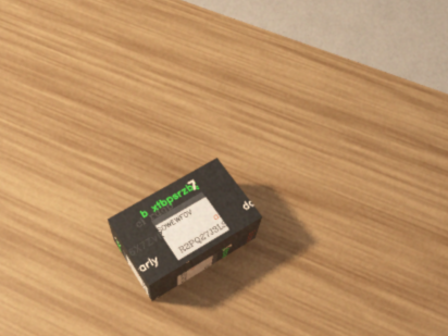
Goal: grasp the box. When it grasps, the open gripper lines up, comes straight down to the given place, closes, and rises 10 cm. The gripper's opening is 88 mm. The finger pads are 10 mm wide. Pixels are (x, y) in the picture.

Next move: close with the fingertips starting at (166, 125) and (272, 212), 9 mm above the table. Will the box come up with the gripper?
No
